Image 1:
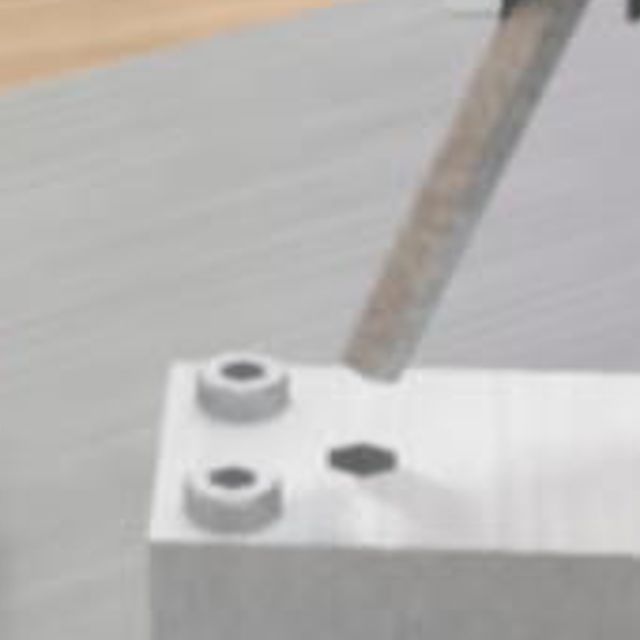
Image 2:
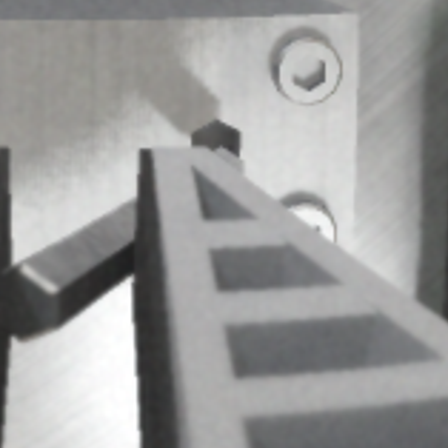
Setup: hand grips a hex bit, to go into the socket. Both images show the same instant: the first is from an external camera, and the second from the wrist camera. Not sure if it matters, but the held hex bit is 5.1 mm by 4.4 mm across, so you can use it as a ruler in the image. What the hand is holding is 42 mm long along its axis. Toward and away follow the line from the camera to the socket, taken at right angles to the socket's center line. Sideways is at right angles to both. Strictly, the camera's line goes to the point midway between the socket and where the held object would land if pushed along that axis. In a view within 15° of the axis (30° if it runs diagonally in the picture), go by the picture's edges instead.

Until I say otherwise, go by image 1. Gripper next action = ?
Tilt the hex bit's tail end 23.1° to the left and 4.3° further from the camera, pivoting on its tip. Move the hex bit 0.9 mm nearer to the camera. Then slide it straight in.
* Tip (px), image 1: x=368, y=366
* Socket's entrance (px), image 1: x=362, y=459
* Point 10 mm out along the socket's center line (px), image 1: x=362, y=330
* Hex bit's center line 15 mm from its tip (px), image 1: x=453, y=193
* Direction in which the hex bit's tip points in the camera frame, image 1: [-0.35, 0.86, 0.38]
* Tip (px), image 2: x=221, y=171
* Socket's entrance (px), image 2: x=215, y=146
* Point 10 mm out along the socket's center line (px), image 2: x=230, y=171
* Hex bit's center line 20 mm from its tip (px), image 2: x=150, y=221
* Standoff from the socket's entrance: 6.8 mm
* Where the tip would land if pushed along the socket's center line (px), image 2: x=212, y=154
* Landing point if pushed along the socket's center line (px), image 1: x=368, y=454
